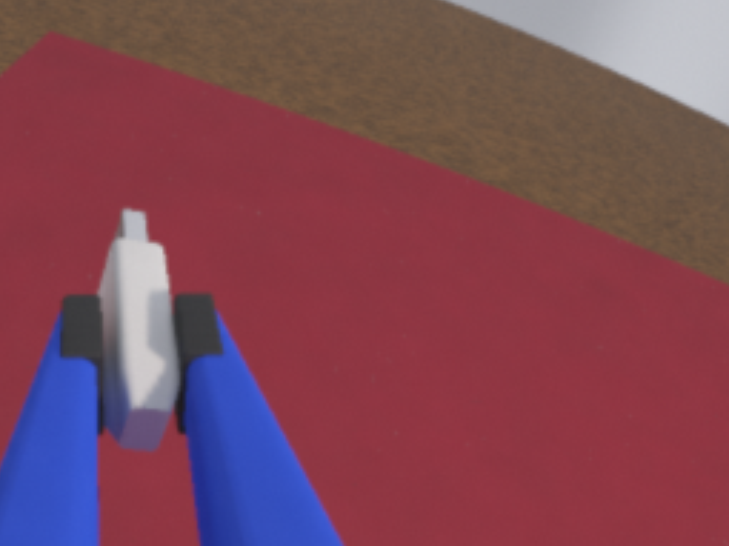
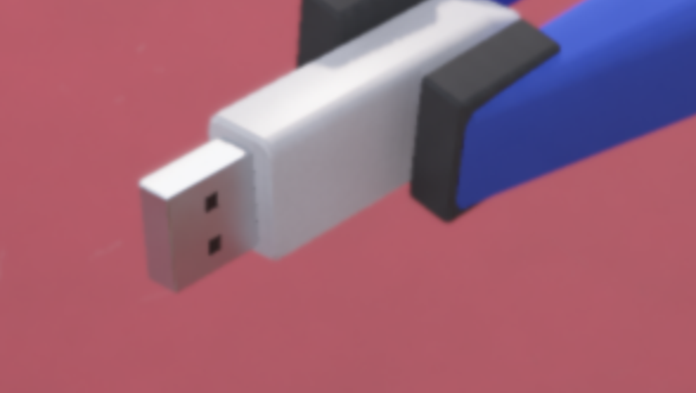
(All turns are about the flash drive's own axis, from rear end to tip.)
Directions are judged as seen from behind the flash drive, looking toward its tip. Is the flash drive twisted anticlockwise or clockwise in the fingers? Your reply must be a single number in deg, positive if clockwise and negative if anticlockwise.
+12
